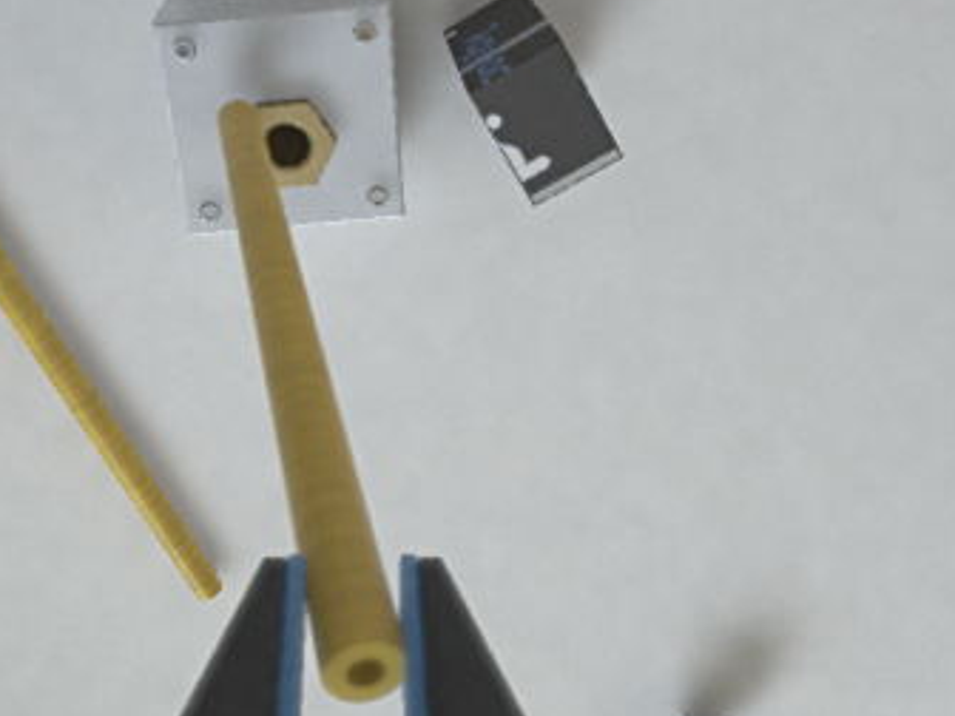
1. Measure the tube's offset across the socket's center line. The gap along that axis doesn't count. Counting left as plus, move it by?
-10.3 mm

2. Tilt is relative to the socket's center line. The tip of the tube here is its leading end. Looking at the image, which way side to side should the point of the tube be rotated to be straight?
Right

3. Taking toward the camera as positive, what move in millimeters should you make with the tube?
-4.9 mm

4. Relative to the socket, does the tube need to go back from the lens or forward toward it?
Back from the lens, 4.9 mm.
